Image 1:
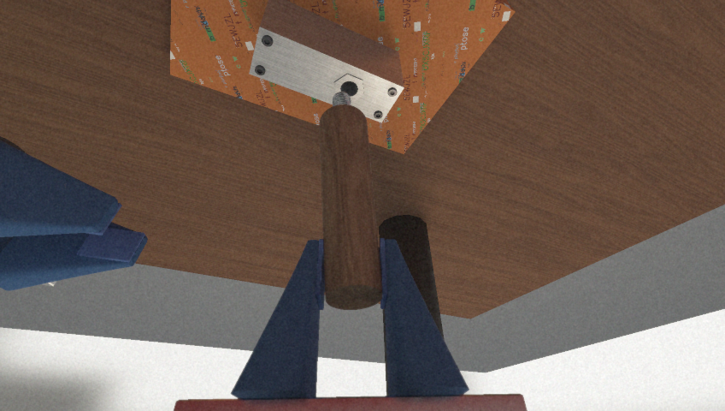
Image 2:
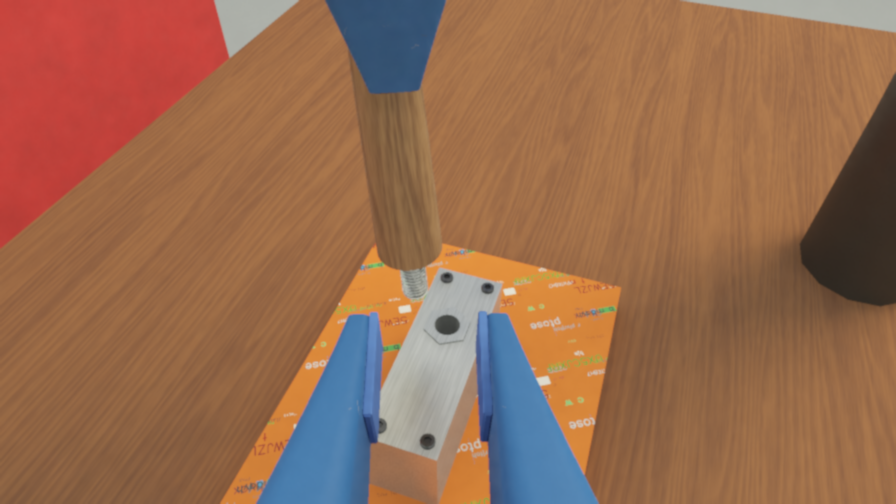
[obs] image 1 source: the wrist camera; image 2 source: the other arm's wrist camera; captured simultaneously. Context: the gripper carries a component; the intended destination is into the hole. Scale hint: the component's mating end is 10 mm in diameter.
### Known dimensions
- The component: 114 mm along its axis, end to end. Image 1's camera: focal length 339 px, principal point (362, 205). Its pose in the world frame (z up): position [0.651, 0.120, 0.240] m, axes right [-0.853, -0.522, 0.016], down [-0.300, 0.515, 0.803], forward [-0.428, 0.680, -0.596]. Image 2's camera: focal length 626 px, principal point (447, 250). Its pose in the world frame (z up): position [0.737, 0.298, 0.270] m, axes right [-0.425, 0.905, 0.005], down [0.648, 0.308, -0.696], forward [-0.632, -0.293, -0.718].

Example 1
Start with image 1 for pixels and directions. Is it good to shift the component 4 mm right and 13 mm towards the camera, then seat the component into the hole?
No. That move goes the wrong way. Swing the component's back end 3° left and 3° away from the camera, pivoting on its leading end. Move the component 4 mm right and 13 mm away from the camera. Then guide it straight in.

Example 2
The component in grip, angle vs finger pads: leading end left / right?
left
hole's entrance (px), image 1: (349, 89)
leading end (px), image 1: (341, 99)
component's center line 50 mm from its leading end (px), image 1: (345, 162)
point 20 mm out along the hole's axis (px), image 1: (349, 109)
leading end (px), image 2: (415, 291)
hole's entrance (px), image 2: (447, 324)
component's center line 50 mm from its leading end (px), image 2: (401, 187)
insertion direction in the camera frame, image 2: [0.00, 0.70, 0.72]
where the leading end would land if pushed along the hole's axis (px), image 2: (417, 334)
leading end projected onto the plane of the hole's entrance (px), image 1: (342, 70)

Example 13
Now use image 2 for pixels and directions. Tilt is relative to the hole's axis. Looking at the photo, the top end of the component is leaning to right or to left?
left
